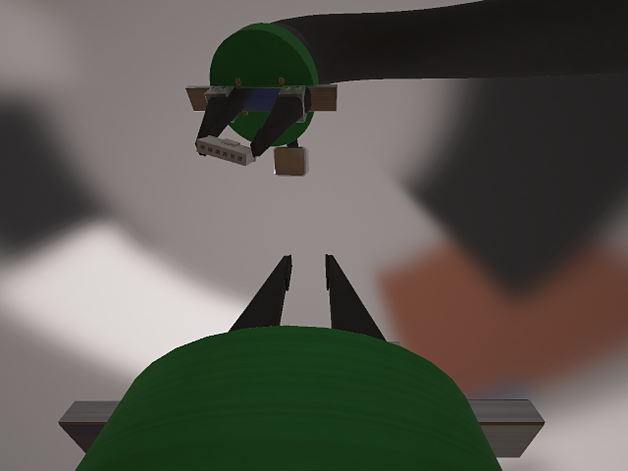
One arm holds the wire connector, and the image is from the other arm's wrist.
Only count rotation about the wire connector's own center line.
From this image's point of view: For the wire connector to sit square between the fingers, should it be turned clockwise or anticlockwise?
Anticlockwise
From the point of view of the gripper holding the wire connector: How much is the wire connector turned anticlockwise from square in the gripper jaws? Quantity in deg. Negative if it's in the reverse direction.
+15
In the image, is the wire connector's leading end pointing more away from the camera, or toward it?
Toward
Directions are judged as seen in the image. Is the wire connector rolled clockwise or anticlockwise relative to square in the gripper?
Clockwise
